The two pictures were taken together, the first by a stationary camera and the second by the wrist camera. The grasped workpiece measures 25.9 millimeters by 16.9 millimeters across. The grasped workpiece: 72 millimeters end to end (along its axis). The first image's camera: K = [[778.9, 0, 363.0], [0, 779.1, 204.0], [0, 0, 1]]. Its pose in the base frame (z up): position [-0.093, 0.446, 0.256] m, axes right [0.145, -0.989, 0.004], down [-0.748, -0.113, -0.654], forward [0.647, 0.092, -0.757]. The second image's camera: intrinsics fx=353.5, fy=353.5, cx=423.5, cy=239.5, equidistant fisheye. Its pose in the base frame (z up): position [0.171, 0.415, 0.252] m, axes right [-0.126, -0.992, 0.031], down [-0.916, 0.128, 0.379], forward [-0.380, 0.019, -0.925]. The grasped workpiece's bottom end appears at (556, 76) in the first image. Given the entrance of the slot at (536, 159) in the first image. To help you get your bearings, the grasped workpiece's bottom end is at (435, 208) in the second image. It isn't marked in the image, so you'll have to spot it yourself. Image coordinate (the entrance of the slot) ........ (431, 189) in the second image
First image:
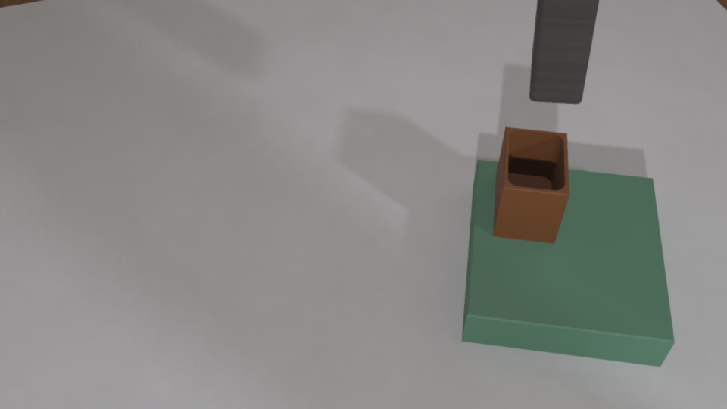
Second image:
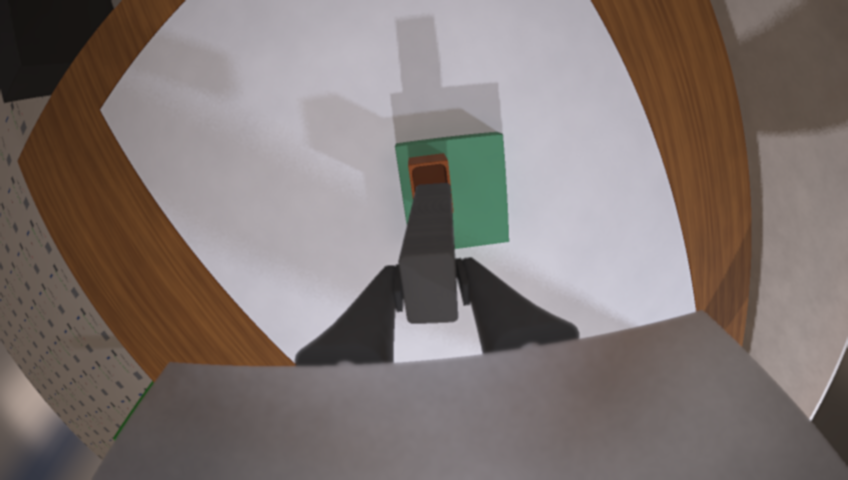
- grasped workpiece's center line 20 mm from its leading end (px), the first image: (562, 29)
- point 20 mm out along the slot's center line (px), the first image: (545, 120)
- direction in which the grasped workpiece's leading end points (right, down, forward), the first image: [0.09, 0.62, 0.78]
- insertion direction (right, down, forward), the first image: [0.00, 0.65, 0.76]
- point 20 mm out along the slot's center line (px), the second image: (433, 198)
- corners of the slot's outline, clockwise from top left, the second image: (410, 167), (445, 162), (451, 210), (417, 214)
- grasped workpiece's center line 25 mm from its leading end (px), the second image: (433, 229)
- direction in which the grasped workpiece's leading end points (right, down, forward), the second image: [0.05, -0.43, 0.90]
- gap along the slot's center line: 40 mm
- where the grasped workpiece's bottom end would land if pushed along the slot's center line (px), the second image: (431, 189)
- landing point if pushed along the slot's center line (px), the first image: (535, 159)
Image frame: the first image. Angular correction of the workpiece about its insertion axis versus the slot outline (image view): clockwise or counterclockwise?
counterclockwise
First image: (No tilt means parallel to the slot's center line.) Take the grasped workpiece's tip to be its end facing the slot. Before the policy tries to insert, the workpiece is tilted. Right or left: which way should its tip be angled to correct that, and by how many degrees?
Left, 5 degrees
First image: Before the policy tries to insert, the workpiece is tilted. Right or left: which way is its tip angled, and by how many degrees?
Right, 5 degrees
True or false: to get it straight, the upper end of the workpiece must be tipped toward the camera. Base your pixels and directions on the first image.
False
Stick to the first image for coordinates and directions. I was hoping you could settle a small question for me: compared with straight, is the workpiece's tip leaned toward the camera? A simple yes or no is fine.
No
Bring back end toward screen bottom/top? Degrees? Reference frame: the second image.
Toward screen top, 3°
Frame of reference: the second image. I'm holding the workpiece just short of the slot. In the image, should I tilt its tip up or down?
Down
